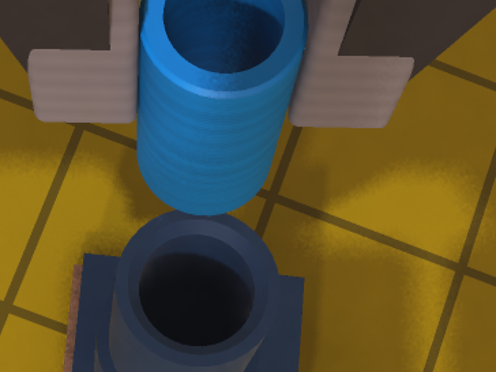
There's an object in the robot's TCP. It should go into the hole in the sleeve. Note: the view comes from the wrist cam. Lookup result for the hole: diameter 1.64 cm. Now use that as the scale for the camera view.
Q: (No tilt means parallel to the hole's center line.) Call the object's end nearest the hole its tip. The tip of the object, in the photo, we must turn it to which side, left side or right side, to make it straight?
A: left

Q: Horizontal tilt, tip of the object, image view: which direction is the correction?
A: Left

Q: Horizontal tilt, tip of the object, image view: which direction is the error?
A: Right

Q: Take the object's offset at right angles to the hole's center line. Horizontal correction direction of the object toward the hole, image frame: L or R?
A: R

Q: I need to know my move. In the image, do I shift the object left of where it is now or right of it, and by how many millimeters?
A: Right of it, 4 mm

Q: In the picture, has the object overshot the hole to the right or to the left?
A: It has overshot to the left.

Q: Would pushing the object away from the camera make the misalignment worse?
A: Yes

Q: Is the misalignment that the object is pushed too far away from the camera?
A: Yes

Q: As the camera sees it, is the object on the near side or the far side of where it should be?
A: the far side
